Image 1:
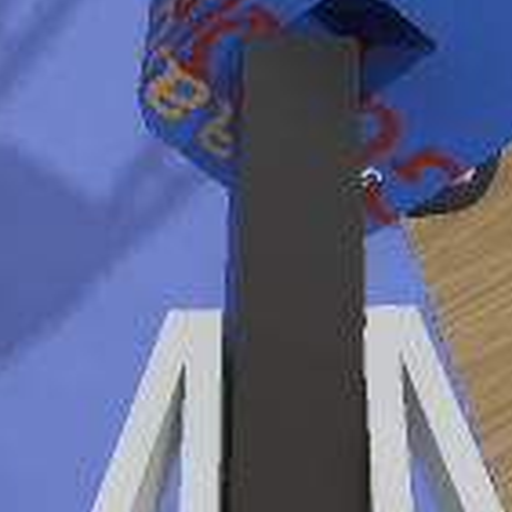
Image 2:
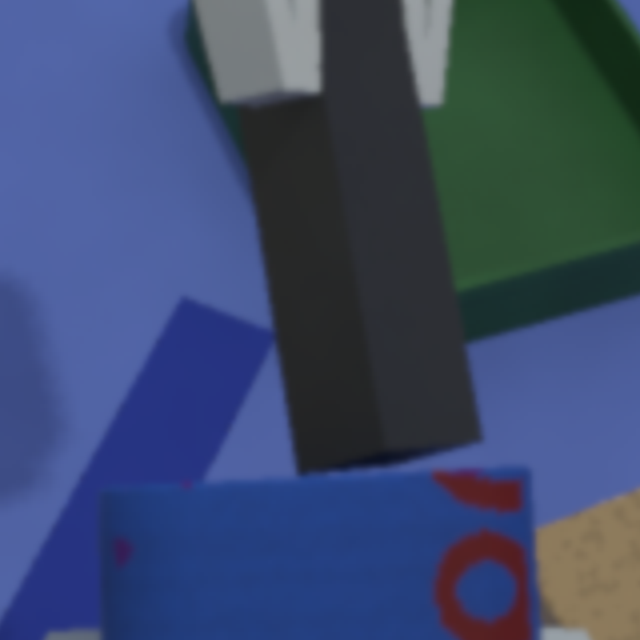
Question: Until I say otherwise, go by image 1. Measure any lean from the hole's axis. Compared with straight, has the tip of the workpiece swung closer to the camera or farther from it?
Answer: closer
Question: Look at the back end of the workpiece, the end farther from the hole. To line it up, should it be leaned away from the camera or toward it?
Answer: Toward it
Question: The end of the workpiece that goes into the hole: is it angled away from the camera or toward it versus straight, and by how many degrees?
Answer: Toward the camera, 8.3°
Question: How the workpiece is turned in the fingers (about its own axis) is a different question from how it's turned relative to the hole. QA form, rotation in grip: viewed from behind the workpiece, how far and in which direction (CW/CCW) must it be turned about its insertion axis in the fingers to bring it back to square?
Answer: 8.2° CCW
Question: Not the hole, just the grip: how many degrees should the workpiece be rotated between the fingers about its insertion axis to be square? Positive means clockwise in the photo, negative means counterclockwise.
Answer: -8.2°
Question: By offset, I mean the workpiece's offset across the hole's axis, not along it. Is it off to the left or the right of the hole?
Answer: left
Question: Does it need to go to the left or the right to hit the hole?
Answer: right
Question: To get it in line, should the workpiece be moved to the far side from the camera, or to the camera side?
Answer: To the camera side, 1.9 mm.
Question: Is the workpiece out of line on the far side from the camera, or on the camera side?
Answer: On the far side from the camera, 1.9 mm.
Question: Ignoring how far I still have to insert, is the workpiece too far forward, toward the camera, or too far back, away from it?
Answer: It's too far back.
